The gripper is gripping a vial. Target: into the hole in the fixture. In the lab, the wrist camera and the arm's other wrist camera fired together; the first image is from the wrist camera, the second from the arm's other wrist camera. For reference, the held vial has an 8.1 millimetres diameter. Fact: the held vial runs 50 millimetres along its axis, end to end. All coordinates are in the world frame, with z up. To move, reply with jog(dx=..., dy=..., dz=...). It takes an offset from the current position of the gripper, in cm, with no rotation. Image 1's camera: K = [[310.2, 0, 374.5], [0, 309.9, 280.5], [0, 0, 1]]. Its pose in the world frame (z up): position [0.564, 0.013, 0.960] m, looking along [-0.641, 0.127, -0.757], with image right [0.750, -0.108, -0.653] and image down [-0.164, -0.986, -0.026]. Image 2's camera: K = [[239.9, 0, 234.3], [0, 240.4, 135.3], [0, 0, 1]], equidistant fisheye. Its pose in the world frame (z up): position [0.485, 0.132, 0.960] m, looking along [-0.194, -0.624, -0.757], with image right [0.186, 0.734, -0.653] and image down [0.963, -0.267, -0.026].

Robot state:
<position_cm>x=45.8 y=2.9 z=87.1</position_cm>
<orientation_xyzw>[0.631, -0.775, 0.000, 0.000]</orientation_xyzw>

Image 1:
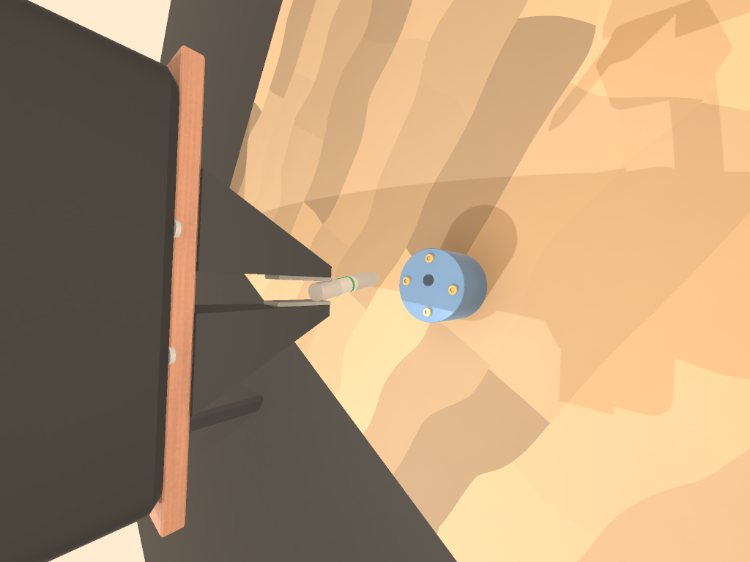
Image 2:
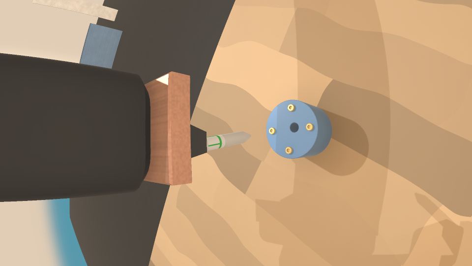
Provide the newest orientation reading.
[0.631, -0.775, 0.000, 0.000]
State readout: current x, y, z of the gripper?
x=45.8 y=2.9 z=87.1
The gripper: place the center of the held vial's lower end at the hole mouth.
jog(dx=-0.9, dy=0.2, dz=-6.9)
